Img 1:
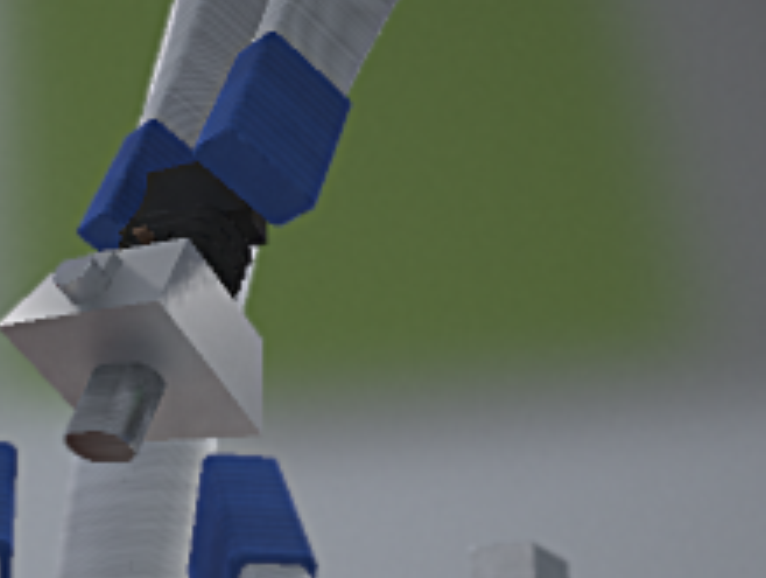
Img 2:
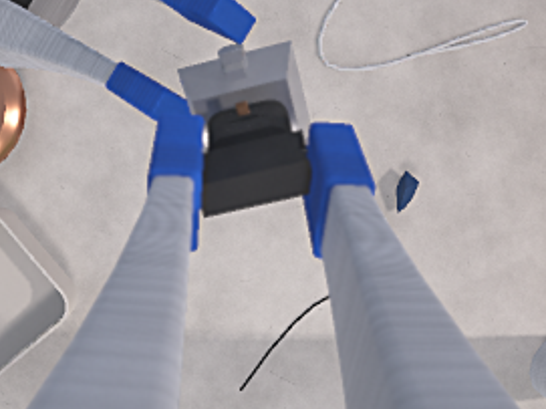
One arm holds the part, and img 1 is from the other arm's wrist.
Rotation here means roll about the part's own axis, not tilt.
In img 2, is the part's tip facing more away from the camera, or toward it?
away
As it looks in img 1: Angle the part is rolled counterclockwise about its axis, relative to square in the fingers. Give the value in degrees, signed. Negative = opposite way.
-18
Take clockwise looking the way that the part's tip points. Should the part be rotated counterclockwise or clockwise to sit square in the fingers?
clockwise
